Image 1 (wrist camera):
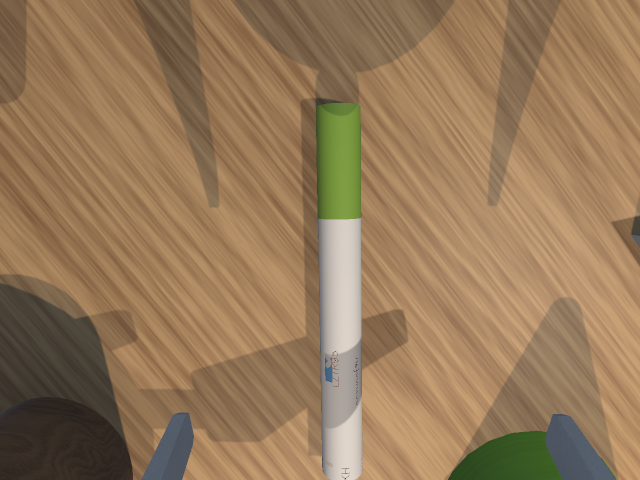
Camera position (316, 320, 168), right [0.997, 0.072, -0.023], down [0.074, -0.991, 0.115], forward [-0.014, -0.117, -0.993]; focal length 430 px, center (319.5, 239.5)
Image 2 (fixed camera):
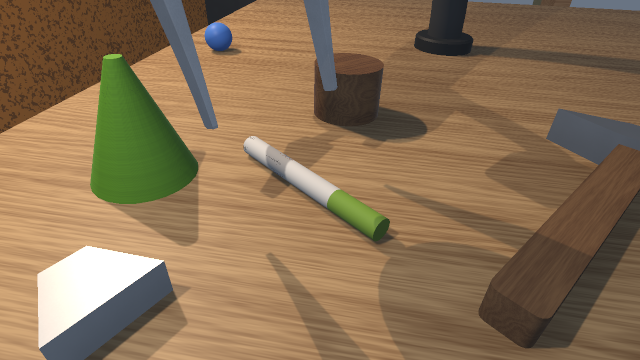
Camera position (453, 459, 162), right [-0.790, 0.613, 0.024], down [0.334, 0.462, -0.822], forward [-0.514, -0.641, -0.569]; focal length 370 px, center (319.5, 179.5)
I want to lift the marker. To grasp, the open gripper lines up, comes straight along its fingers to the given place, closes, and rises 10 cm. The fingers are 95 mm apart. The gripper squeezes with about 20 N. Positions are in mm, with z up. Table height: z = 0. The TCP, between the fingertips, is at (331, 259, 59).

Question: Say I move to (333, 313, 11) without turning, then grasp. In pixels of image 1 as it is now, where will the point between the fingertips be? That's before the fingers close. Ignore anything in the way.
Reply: (374, 215)

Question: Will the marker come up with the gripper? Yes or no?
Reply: Yes
